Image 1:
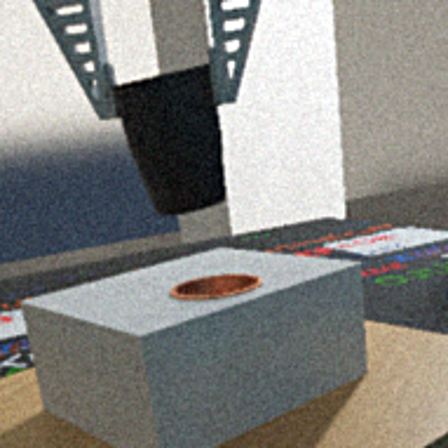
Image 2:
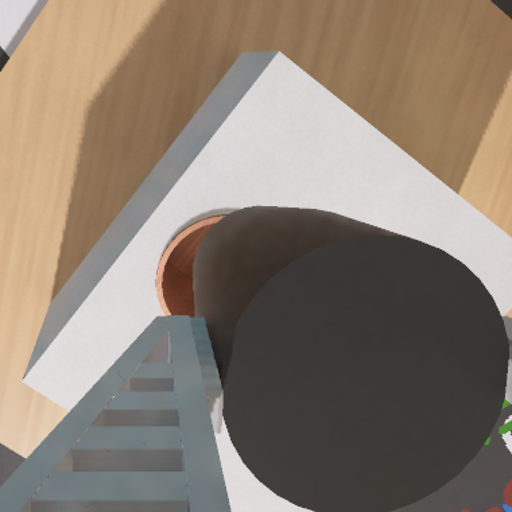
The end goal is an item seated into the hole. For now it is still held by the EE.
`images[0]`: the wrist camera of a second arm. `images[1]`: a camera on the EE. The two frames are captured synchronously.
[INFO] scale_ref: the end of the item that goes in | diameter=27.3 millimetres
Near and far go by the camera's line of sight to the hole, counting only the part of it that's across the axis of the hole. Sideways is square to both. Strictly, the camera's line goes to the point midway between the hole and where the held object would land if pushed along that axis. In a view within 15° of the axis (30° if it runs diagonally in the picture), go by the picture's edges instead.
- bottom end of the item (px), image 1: (191, 205)
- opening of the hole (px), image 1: (216, 284)
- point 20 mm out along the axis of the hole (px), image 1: (208, 223)
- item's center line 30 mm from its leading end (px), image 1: (166, 100)
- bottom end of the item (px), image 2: (258, 270)
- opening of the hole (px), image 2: (226, 283)
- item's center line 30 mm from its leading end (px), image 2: (336, 349)
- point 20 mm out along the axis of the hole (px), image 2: (242, 327)
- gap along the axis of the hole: 27.9 mm
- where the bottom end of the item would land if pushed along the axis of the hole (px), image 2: (230, 220)
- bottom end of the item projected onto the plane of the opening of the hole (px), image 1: (203, 296)

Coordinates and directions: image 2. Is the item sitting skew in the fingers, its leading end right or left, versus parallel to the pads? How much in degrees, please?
left, 4 degrees

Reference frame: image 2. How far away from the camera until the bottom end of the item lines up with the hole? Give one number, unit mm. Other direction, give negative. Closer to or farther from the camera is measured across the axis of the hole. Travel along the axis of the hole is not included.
12.7

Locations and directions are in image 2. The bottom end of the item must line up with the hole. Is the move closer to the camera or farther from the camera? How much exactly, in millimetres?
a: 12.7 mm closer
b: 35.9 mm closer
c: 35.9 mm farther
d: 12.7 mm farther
d

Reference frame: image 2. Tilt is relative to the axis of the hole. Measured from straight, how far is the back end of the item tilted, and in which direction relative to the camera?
3°, toward the camera

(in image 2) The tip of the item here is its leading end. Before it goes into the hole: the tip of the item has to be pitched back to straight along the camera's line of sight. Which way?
Toward the lens

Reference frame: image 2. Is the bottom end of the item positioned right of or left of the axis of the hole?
right

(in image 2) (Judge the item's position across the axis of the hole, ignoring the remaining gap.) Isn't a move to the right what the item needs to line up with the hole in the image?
No

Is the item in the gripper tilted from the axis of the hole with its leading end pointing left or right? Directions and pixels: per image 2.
left

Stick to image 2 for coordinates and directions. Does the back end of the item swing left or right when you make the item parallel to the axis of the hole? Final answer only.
left

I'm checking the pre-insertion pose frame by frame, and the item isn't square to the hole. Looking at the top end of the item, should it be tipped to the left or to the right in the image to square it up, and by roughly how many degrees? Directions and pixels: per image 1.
To the right, about 6°

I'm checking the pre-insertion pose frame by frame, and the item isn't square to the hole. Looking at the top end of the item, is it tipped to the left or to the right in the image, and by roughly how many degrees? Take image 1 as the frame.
To the left, about 6°
